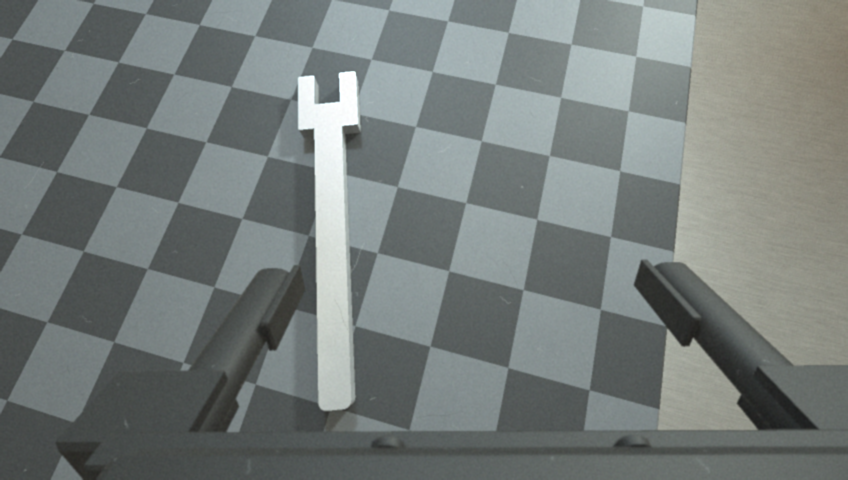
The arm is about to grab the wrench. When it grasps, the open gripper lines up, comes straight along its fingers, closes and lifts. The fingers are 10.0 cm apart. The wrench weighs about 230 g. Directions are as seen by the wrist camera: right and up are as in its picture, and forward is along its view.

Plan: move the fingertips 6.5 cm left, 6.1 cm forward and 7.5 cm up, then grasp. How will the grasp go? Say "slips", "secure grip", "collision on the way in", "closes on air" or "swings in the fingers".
closes on air

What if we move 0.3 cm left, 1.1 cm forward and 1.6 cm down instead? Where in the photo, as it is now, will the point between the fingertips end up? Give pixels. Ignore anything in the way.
(456, 319)

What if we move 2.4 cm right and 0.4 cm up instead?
(548, 260)

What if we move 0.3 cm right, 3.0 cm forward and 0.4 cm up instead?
(466, 255)

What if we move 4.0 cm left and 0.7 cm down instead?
(336, 297)
